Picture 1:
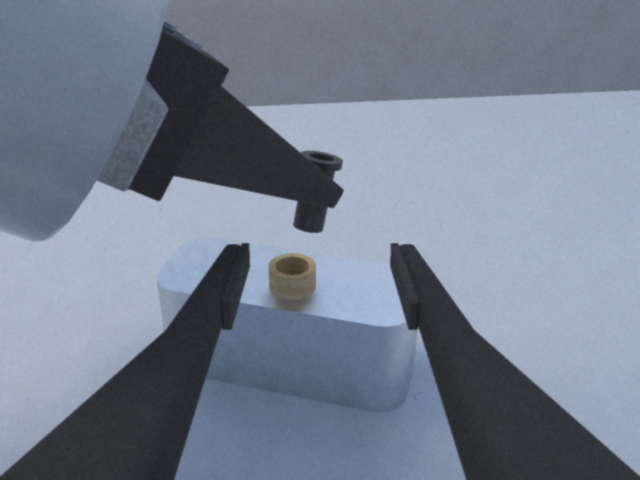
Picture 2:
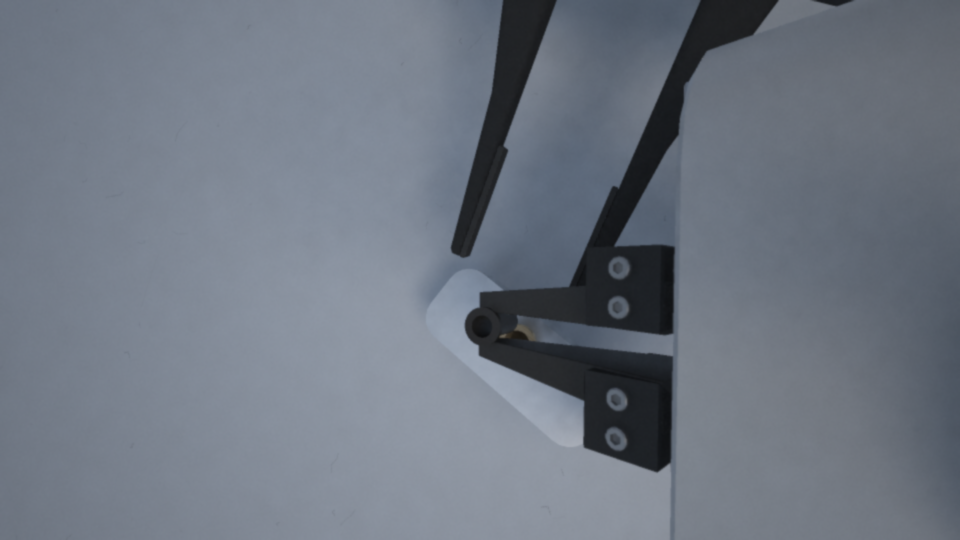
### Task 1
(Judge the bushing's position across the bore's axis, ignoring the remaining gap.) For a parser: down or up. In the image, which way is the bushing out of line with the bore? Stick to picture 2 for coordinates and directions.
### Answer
up
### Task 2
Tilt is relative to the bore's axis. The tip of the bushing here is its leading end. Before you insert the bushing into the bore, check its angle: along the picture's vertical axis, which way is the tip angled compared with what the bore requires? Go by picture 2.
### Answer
Up
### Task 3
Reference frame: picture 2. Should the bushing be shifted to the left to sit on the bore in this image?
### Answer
No
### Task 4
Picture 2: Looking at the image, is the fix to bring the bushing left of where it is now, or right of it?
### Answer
The fix is to bring it right.
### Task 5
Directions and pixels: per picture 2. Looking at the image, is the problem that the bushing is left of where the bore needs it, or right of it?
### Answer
It's left of it.
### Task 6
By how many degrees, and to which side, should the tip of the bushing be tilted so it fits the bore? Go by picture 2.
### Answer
13° to the left
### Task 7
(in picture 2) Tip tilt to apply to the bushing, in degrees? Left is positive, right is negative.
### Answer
+13°
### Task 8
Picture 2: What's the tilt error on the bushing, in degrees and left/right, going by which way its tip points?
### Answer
13° right
